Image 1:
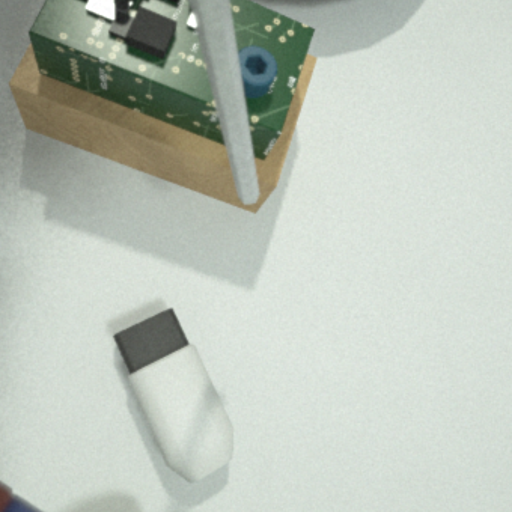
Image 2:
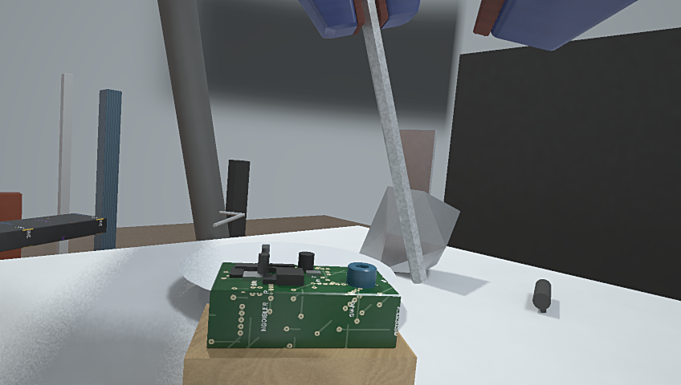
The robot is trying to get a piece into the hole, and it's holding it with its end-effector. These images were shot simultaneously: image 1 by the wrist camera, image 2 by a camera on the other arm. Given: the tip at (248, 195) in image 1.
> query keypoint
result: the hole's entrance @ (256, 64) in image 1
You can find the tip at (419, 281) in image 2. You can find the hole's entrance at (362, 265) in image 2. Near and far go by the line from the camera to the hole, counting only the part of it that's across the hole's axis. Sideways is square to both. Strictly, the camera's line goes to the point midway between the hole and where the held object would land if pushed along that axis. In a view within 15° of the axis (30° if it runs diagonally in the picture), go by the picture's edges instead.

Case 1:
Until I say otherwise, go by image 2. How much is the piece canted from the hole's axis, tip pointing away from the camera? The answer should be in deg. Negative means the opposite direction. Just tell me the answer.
+6
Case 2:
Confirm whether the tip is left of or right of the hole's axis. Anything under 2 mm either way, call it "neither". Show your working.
Tip at (419, 281), hole at (362, 265)
Gap along the axis ≈ 5.1 mm
Pushed straight in, it lands at (417, 301)
Its miss has a component of 57.4 px right
Scale that way ≈ 3.54 px/mm
Offset = 57.4 / 3.54 = 16.2 mm
So: right
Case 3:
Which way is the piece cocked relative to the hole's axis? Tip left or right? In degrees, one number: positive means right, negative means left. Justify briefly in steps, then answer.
Tip at (419, 281)
50 mm back along its center line: (380, 78)
If it were straight, that would be at (441, 76)
The difference has a component of 60.5 px left
At about 4.31 px/mm, that's 60.5 / 4.31 = 14.0 mm
Its back end leans asin(14.0 / 50) = 16° that way, so its tip points right
So: +16
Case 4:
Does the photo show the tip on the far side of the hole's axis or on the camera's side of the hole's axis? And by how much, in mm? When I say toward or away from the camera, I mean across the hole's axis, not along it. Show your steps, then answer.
Image 2: tip at (419, 281), hole at (362, 265)
Image 1: tip at (248, 195), hole at (256, 64)
Let g be the gap along the axis, d the offset away from image 2's camera, and s the offset to the right in image 2
s ≈ 16.2 mm
In image 2 it looks -2.3 mm out along the axis: 0.97 g + 0.26 d - 0.02 s = -2.3
In image 1 it looks -22.5 mm out along the axis: 0.55 g + 0.8 d - 0.23 s = -22.5
Solving: g = 5.2 mm, d = -27.1 mm
So: camera's side, 27.1 mm
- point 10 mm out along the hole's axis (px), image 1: (267, 37)
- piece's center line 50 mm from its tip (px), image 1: (210, 6)
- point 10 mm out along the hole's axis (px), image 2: (365, 235)
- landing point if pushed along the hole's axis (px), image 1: (243, 203)
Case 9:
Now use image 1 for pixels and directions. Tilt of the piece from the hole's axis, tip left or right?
right
